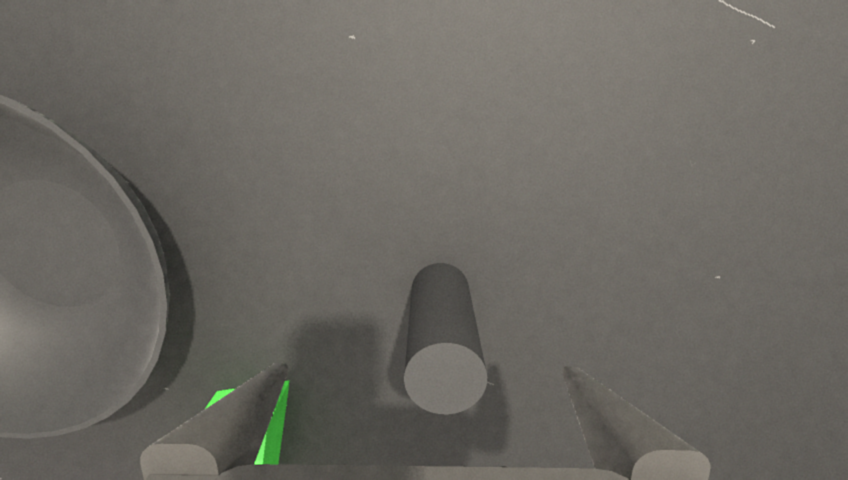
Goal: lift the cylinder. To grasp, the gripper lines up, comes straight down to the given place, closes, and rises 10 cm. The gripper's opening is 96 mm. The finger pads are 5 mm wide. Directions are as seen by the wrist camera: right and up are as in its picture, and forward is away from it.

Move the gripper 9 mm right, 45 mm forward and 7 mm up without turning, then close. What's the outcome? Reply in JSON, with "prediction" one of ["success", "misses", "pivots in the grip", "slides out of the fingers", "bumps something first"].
{"prediction": "success"}

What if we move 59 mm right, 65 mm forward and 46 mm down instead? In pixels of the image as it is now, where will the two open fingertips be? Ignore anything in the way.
(447, 425) and (643, 427)

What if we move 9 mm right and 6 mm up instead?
(314, 350) and (588, 353)

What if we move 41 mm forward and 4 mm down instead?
(315, 351) and (534, 354)

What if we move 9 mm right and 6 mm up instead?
(312, 350) and (587, 353)
